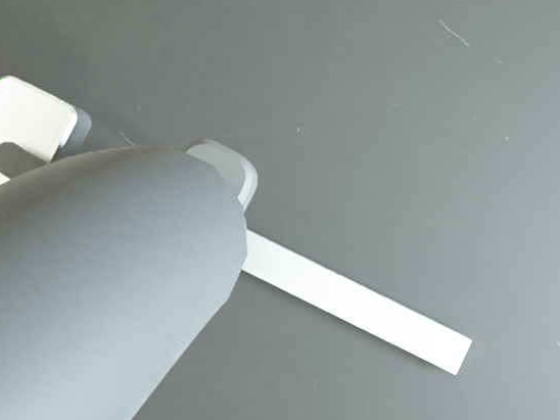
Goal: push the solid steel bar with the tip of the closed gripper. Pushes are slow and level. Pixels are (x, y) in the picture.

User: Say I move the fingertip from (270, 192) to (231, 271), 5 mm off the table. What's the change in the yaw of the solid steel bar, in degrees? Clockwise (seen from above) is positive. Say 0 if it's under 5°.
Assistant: -21
